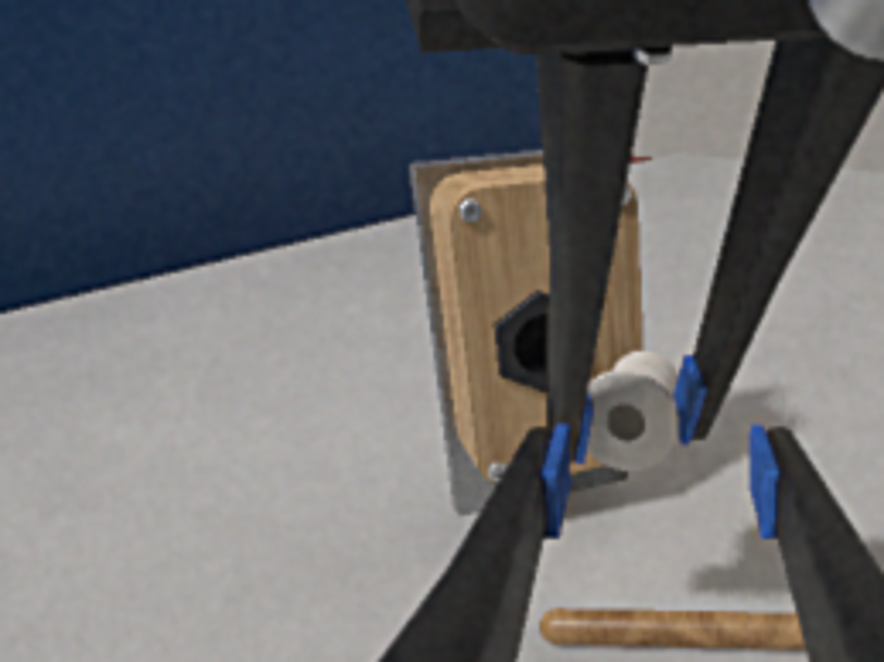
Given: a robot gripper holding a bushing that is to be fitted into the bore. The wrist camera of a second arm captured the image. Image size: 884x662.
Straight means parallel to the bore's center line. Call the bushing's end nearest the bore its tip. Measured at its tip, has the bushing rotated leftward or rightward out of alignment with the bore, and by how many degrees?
Rightward, 34°
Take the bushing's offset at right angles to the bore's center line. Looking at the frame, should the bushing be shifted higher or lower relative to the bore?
Lower
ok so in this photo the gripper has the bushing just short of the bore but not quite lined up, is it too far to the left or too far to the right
too far to the right
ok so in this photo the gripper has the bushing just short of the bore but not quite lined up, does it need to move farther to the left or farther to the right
farther to the left
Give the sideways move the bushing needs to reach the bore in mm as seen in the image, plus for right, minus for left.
-10.9 mm
